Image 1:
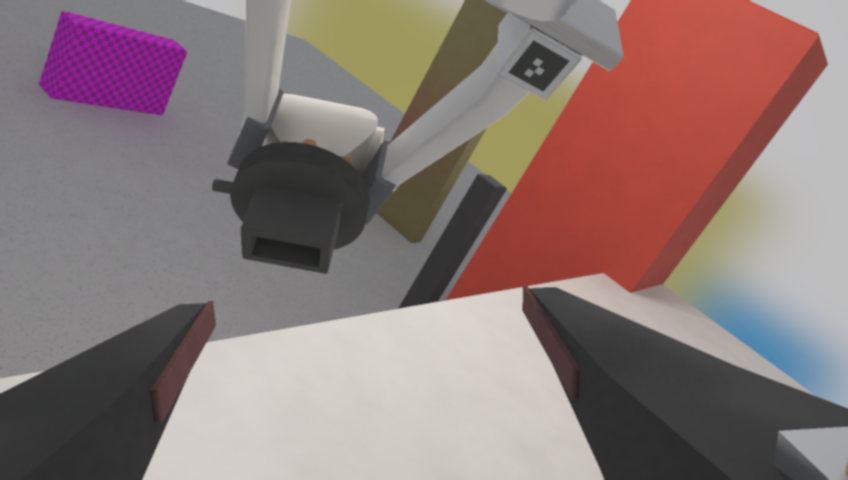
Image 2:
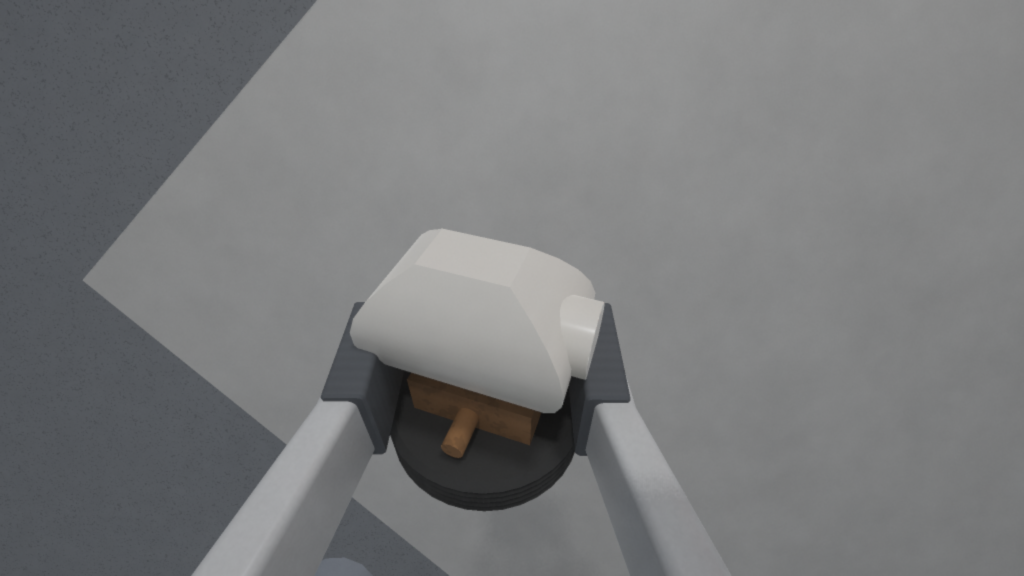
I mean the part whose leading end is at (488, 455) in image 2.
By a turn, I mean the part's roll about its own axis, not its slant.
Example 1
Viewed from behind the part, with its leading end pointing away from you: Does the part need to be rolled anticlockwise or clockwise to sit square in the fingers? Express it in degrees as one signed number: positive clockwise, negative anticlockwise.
-19
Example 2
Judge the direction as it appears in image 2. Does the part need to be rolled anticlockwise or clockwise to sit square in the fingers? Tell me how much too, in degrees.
anticlockwise, 19°
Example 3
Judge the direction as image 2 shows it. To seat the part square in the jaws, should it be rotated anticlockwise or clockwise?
anticlockwise
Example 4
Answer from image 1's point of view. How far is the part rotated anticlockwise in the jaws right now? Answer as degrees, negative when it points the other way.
+19
